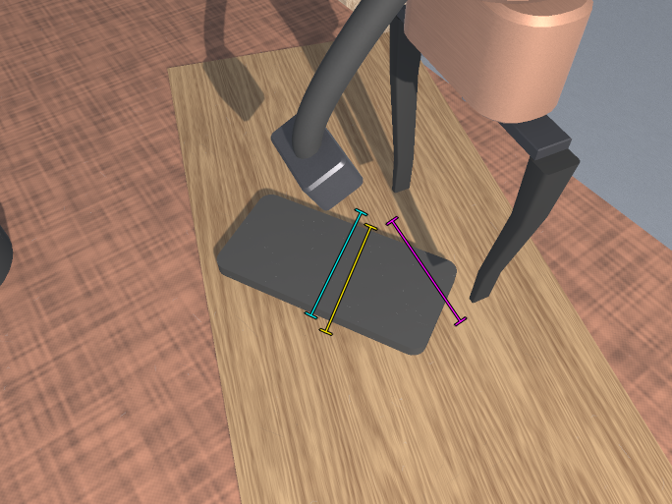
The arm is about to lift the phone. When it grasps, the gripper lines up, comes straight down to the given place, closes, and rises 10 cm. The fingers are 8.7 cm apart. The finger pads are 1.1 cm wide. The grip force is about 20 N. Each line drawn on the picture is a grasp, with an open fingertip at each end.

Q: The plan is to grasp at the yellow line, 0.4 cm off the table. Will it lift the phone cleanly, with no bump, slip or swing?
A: Yes.
